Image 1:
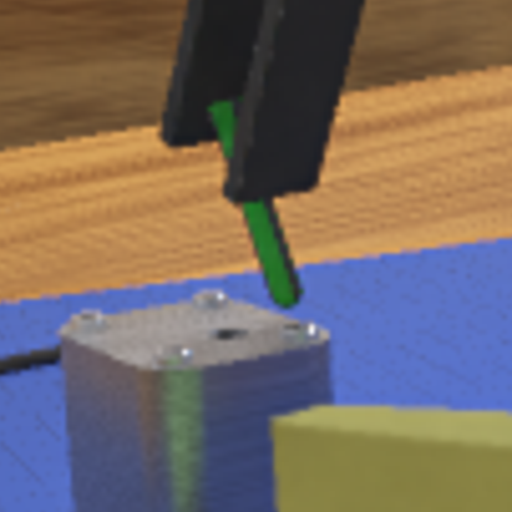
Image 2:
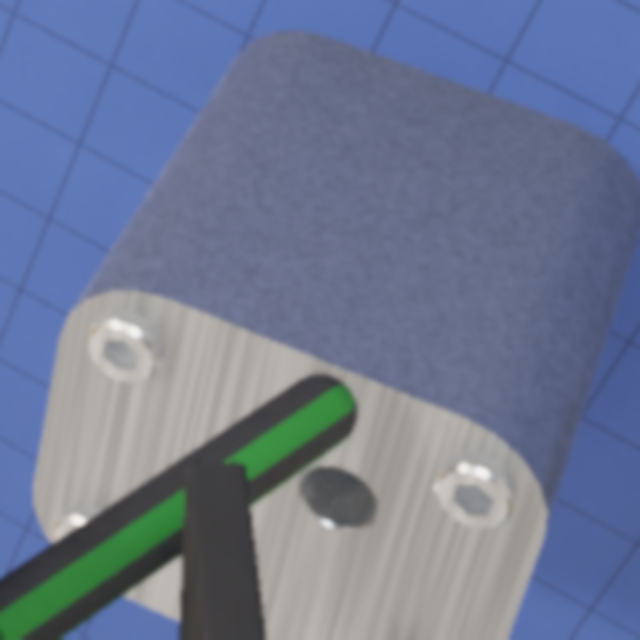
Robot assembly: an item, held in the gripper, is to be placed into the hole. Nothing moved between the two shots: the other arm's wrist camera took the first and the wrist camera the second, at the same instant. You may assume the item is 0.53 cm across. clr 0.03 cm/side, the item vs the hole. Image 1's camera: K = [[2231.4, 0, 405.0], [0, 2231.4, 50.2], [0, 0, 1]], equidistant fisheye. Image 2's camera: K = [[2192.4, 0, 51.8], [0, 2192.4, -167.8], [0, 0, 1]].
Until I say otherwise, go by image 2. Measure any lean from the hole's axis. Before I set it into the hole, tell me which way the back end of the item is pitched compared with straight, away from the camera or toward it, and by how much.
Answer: Away from the camera by 6.6°
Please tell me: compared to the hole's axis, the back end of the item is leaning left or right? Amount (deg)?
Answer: Left, 24.5°
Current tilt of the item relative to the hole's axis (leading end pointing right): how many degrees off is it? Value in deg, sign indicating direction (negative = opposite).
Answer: 24.5
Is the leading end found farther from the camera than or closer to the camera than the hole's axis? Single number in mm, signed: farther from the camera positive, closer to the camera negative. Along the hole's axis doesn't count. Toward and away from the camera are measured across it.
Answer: -12
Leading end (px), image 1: [291, 307]
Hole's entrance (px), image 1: [228, 333]
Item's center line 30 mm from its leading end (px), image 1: [231, 126]
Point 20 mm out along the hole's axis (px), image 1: [221, 203]
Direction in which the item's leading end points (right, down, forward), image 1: [0.32, 0.92, -0.21]
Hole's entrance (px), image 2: [338, 498]
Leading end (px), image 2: [345, 394]
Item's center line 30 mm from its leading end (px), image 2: [29, 609]
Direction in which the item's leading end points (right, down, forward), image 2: [0.75, -0.31, 0.58]
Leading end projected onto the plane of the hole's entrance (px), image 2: [352, 378]
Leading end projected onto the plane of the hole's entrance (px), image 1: [292, 319]
